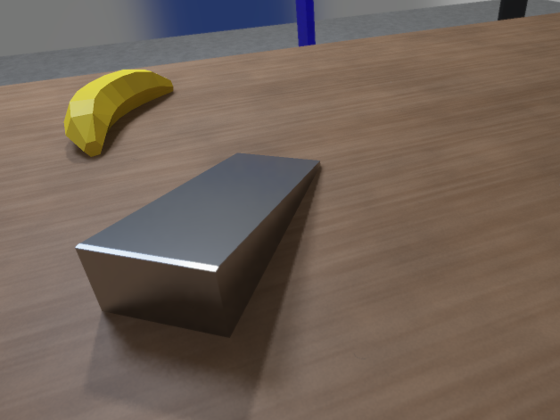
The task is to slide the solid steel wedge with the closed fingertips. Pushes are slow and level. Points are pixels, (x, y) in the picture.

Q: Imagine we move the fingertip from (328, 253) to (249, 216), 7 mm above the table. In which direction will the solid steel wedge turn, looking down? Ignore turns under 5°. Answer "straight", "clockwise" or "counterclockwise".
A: counterclockwise
